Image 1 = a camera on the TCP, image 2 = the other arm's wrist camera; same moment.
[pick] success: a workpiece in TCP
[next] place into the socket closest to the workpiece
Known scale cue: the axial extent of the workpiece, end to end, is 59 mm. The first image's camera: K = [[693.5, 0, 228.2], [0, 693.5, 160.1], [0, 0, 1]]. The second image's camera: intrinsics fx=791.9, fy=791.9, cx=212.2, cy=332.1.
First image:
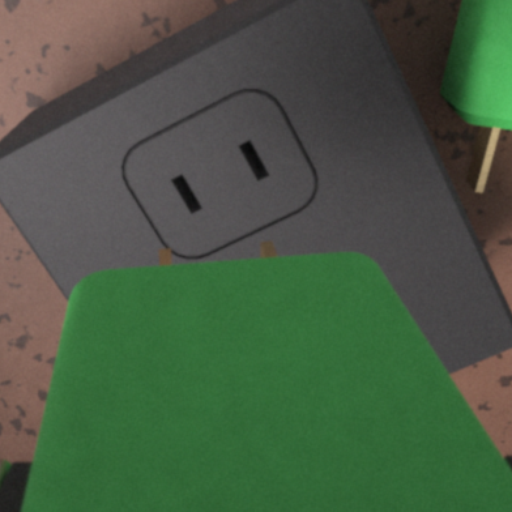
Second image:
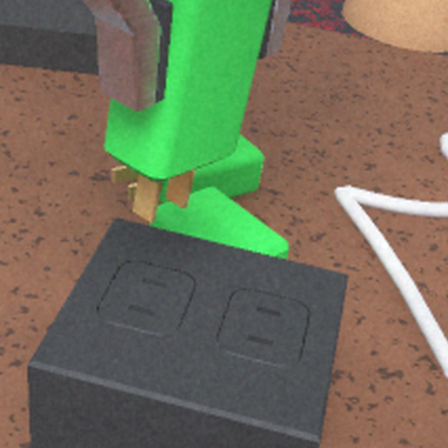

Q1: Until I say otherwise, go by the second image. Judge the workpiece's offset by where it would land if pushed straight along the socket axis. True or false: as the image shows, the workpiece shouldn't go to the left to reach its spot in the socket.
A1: False

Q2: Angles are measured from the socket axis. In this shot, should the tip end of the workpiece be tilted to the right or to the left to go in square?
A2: It should be tilted to the right.

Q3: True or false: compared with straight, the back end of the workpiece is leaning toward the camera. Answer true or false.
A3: false

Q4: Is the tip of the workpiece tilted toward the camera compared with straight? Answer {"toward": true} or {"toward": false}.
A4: {"toward": true}

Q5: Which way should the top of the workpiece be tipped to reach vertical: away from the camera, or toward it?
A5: toward

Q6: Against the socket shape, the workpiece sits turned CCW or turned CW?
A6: CW

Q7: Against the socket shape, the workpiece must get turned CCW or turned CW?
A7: CCW

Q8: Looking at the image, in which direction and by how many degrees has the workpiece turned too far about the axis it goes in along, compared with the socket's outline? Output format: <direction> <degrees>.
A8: clockwise 26
